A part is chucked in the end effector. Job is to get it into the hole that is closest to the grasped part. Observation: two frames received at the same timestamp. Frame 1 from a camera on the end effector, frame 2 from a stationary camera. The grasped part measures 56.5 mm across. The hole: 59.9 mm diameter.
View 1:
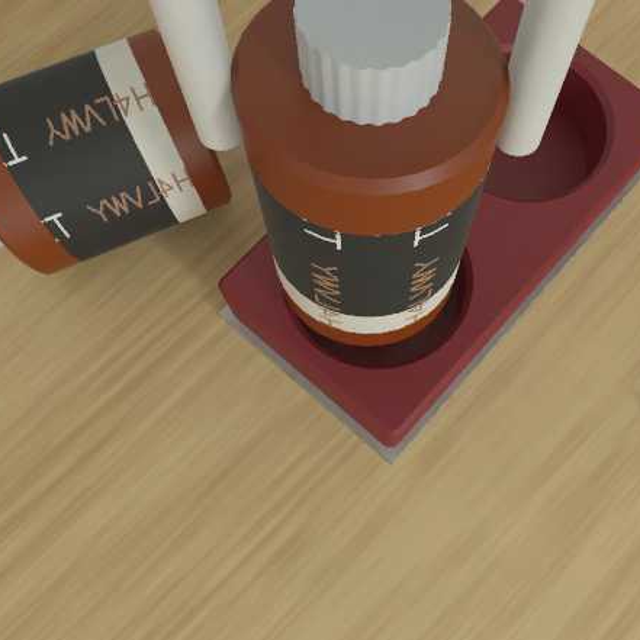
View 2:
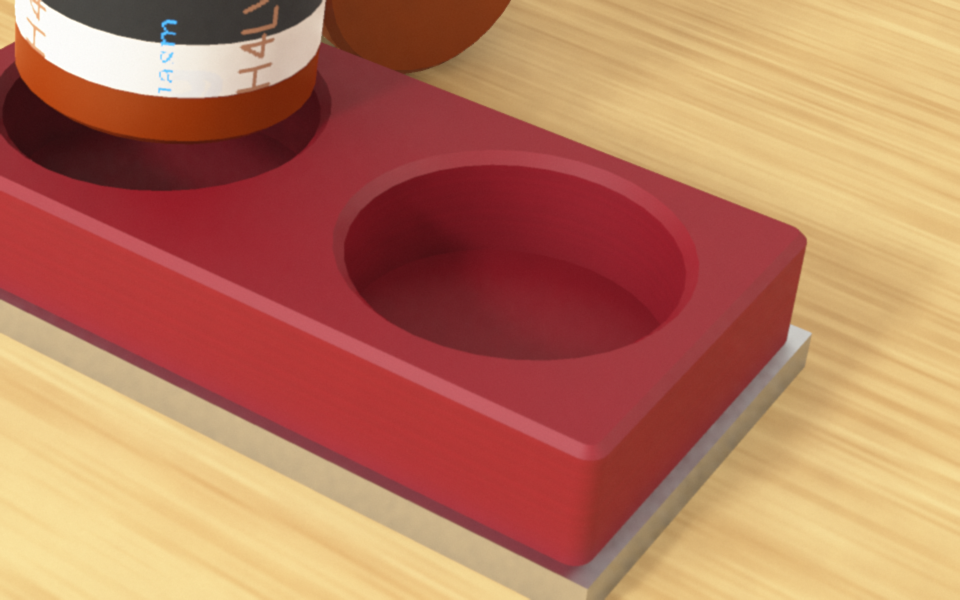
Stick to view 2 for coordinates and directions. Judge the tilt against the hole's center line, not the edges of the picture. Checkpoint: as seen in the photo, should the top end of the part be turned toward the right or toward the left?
left
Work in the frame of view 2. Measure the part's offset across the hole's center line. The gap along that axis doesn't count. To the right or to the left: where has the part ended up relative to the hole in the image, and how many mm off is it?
To the right, 0.8 mm
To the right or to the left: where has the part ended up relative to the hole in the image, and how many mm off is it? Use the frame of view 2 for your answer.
To the right, 0.8 mm
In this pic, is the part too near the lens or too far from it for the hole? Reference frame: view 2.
Too far
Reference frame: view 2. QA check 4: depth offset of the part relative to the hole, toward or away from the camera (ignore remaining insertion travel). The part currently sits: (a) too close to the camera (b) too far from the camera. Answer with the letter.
b
